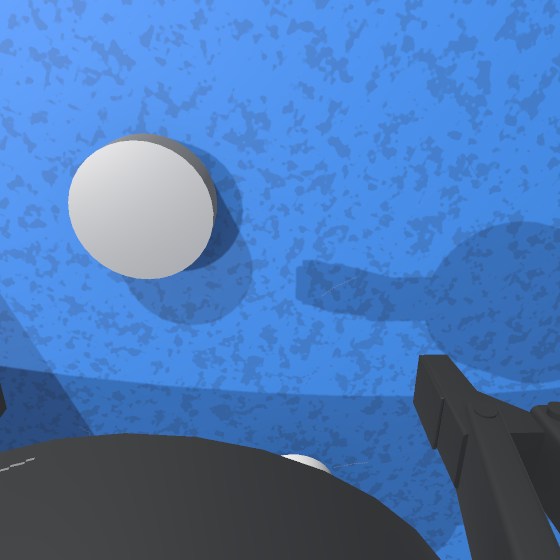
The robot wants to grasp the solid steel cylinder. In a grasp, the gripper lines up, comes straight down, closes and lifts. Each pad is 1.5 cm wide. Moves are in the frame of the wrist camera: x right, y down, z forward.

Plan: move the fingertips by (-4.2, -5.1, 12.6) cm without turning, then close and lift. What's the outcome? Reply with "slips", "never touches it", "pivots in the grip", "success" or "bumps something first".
success

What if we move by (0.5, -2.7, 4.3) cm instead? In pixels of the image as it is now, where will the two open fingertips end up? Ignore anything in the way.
(87, 278) and (397, 275)

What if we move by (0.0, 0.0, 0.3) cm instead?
(6, 382) and (412, 377)

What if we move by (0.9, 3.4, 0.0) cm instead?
(39, 519) and (452, 511)
